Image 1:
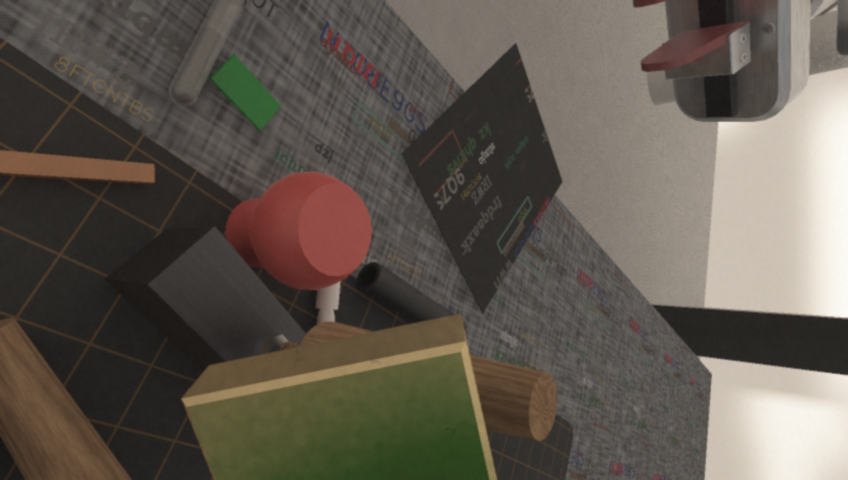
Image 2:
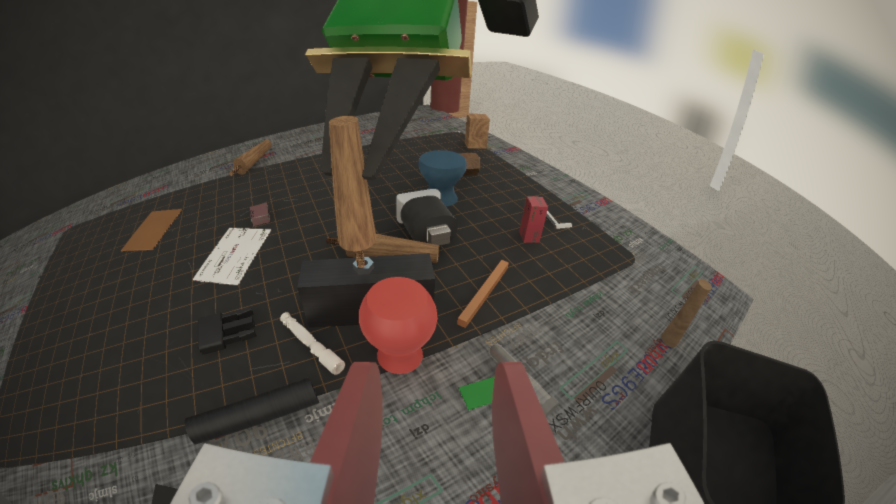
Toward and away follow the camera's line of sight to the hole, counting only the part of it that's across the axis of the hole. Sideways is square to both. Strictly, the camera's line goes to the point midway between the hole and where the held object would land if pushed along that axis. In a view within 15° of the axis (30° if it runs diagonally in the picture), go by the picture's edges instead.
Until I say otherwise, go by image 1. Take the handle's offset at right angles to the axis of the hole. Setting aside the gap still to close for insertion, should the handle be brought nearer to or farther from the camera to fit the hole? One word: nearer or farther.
nearer

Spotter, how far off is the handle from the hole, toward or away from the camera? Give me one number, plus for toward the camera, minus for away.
-3 mm

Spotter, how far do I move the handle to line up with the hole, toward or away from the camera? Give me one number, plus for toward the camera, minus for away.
+3 mm

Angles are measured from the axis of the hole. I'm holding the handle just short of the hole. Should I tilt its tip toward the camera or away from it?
Away from the camera.

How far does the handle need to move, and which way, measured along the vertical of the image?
2 mm toward the bottom
